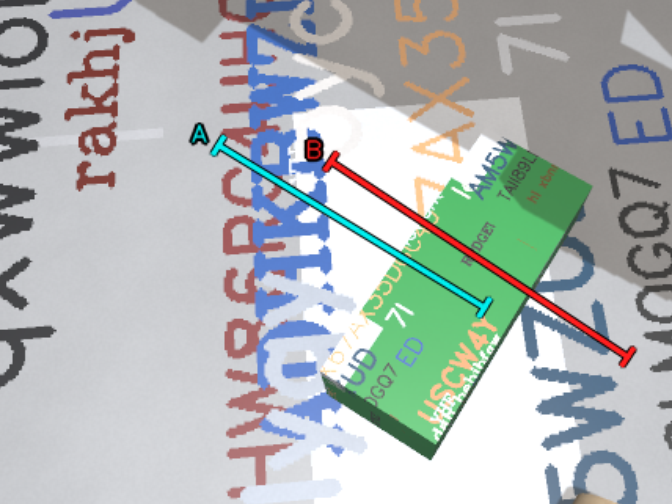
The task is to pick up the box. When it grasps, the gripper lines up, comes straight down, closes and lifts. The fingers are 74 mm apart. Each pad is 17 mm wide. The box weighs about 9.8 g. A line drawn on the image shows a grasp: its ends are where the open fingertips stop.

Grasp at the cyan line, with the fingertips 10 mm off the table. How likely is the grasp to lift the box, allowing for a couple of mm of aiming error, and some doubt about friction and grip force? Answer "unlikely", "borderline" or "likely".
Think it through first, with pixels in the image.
Open fingertips: (218, 145) and (484, 307)
Way in: a finger hits the box at (510, 257).
Answer: unlikely
